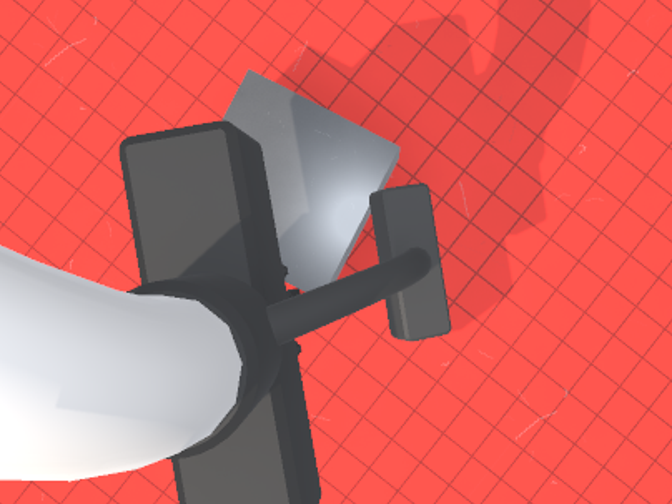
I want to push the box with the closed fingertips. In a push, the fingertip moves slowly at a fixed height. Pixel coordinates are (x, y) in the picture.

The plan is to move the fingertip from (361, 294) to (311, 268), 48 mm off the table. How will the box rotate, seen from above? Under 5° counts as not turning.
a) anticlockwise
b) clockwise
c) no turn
b
